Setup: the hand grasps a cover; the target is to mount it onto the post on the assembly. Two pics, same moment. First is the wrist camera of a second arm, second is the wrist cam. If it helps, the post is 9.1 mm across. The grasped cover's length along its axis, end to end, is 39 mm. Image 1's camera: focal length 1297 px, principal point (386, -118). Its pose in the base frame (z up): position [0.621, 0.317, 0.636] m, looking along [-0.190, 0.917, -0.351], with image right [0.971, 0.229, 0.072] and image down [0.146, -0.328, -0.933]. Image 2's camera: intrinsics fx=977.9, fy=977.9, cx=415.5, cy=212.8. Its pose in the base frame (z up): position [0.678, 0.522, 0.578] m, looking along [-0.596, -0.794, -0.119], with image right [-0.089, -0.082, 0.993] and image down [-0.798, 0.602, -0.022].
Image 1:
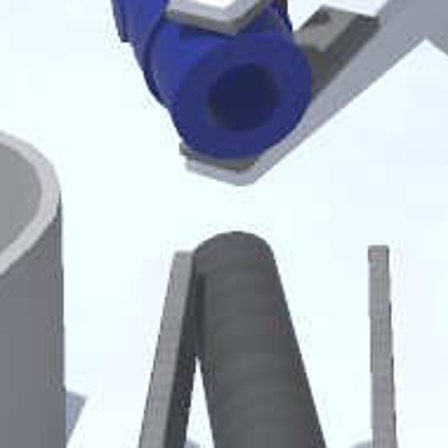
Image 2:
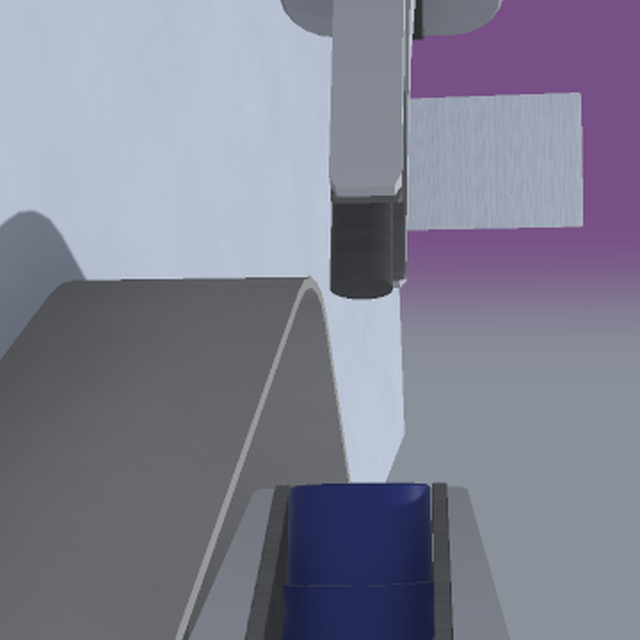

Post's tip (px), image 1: (229, 268)
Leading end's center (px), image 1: (244, 98)
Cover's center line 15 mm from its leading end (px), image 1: (211, 37)
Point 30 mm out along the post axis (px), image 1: (192, 103)
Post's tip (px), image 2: (361, 288)
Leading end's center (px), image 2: (360, 485)
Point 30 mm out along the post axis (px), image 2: (358, 507)
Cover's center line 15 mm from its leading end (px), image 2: (360, 615)
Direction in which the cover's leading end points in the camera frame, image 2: [-0.02, -0.95, 0.30]
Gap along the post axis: 28 mm
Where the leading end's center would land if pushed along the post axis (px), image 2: (362, 273)
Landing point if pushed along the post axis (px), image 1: (289, 252)
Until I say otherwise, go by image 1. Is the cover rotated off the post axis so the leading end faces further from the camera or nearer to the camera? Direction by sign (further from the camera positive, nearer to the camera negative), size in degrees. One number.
1.3
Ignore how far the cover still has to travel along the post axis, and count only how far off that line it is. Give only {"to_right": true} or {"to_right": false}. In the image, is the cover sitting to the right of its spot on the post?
{"to_right": true}
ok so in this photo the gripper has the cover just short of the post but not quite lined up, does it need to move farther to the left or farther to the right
farther to the left
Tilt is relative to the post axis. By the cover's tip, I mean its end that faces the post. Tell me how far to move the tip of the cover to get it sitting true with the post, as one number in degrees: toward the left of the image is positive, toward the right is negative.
7.2°
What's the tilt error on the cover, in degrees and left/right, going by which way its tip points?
7.2° right
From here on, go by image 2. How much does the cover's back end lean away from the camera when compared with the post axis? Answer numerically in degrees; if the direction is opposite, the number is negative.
7.2
